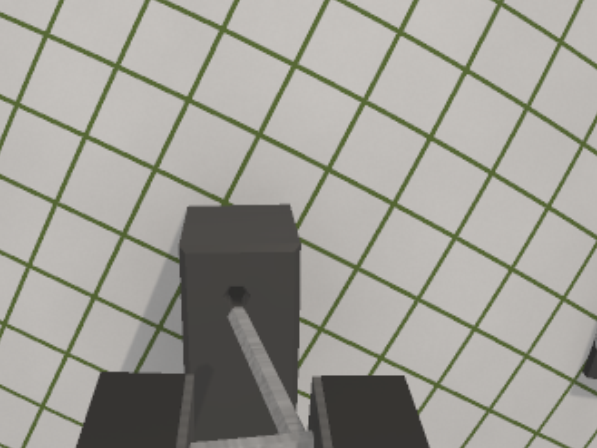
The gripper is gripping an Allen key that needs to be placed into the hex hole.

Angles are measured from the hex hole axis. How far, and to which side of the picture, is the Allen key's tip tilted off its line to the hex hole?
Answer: 11° to the left
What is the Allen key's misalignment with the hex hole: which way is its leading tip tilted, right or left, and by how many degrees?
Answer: Left, 11 degrees
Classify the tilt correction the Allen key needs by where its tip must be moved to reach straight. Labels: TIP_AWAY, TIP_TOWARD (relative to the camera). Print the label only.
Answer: TIP_AWAY
